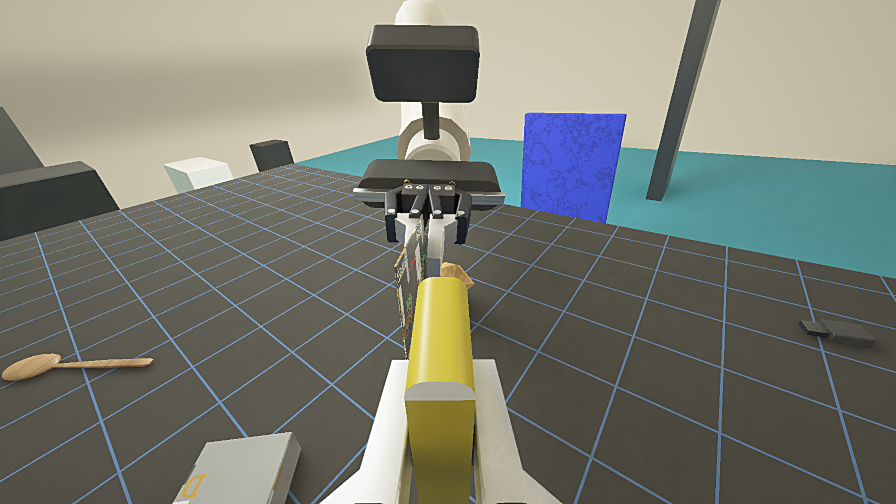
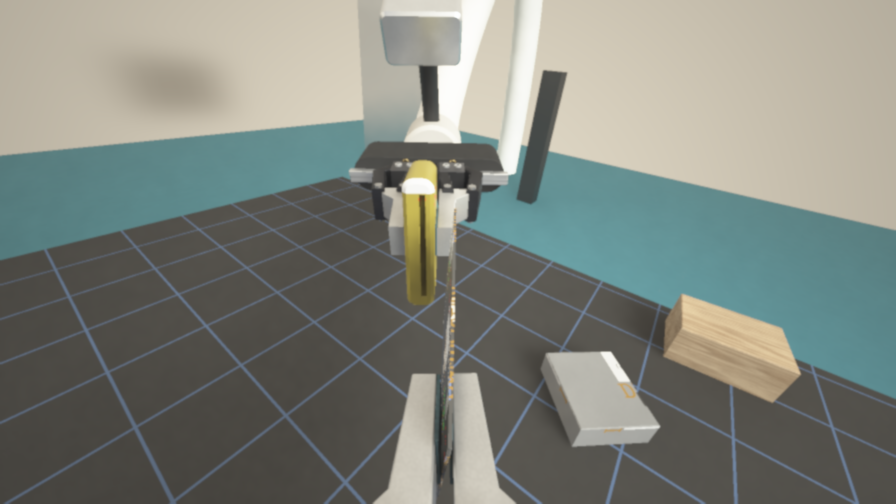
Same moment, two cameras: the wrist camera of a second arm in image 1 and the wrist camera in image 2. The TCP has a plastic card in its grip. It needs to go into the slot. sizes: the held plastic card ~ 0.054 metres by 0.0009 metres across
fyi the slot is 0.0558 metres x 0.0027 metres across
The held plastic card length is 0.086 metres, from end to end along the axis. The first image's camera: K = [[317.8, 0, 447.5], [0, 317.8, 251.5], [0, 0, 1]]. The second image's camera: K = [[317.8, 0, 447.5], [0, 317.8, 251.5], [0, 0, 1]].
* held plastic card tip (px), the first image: (403, 335)
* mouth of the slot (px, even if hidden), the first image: (438, 353)
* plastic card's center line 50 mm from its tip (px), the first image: (419, 281)
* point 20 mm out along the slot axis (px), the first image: (440, 313)
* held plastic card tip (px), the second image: (449, 255)
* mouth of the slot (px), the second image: (423, 250)
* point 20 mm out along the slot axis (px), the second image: (419, 272)
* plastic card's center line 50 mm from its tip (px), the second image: (446, 354)
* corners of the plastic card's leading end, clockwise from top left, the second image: (453, 210), (456, 210), (446, 290), (445, 290)
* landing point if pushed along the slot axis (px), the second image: (449, 248)
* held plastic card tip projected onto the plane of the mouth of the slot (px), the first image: (401, 351)
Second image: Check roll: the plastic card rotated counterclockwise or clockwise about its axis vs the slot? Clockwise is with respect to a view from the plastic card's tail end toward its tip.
clockwise
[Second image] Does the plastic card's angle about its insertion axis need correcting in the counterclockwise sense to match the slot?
Yes.
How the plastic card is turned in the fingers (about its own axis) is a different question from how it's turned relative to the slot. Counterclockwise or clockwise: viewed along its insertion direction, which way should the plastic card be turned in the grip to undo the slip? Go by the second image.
It should be turned counterclockwise in the grip.
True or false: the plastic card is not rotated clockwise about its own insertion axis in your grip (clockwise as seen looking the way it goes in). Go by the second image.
False
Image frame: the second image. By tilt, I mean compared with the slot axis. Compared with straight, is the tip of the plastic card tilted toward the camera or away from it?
The tip is tilted 15° toward the camera.
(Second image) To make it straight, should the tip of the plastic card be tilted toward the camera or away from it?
The tip should be tilted 15° away from the camera.
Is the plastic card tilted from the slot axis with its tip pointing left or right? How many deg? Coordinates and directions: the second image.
right, 1°
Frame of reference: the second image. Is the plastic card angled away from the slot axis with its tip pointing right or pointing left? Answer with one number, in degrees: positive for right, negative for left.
1
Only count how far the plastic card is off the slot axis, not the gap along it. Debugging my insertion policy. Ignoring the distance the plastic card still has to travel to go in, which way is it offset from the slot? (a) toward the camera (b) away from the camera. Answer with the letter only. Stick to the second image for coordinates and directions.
a
